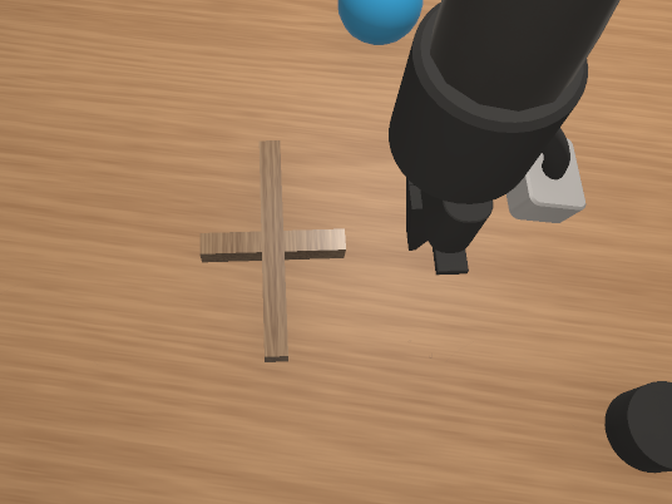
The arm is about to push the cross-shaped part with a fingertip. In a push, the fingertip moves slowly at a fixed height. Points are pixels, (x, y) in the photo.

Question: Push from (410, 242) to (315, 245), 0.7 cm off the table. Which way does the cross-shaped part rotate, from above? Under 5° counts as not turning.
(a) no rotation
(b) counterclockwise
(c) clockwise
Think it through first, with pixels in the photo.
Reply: In the photo, it goes mostly left.
The center of mass is at (272, 245).
The push's line passes through the center of mass.
Pushing left, through the center of mass, slides it with almost no turn.
Answer: a
